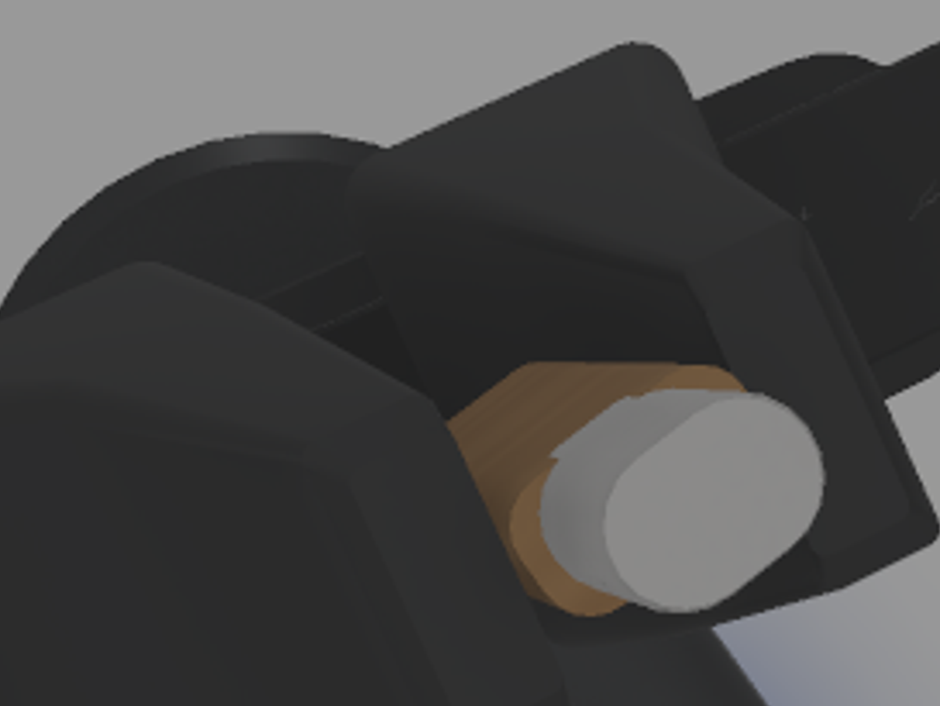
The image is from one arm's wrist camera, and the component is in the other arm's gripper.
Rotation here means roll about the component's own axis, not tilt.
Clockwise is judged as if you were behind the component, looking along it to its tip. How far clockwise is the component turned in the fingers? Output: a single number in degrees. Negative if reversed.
12

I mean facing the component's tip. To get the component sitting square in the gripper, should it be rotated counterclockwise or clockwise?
Clockwise

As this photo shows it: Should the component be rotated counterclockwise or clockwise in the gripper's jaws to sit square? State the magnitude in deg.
Clockwise, 12°
